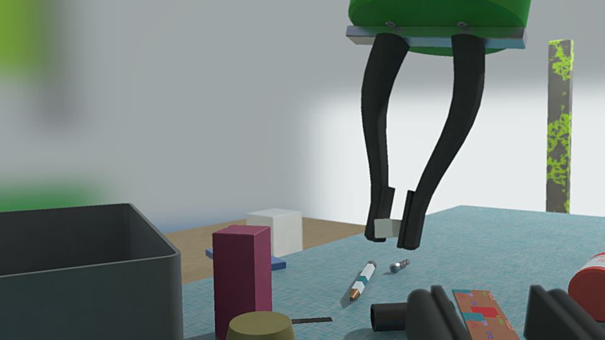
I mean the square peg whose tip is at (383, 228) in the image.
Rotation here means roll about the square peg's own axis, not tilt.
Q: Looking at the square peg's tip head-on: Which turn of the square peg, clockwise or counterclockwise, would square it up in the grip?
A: Clockwise
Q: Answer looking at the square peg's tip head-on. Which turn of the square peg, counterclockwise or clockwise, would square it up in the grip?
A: Clockwise
